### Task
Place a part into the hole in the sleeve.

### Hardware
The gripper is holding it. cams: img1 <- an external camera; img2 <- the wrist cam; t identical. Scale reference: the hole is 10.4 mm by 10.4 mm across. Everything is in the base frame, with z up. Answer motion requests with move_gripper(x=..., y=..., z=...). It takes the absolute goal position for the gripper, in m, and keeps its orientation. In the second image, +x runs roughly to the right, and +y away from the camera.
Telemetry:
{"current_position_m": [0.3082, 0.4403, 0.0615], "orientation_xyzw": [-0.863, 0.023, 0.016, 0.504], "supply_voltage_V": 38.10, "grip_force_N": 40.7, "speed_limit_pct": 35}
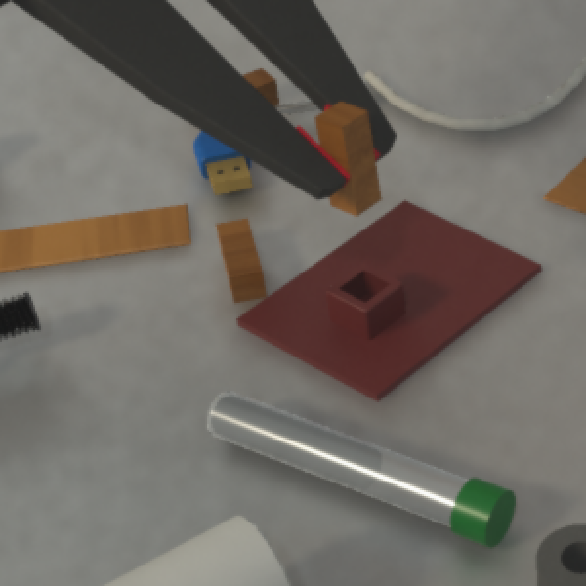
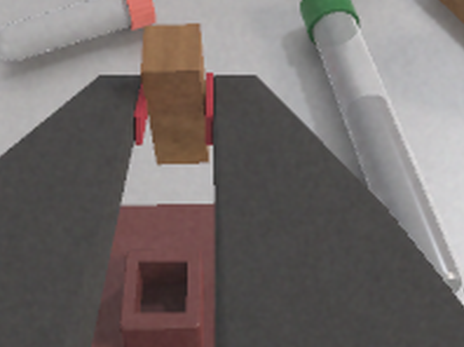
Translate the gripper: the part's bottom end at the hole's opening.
move_gripper(x=0.3013, y=0.4327, z=0.0250)
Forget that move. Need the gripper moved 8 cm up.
move_gripper(x=0.3082, y=0.4403, z=0.1415)
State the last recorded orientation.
[-0.863, 0.023, 0.016, 0.504]
